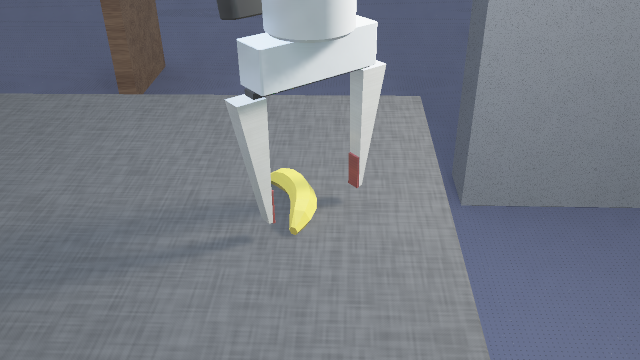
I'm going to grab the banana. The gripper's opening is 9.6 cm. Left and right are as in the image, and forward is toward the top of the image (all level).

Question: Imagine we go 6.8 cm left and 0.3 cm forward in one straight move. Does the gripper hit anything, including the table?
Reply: Yes
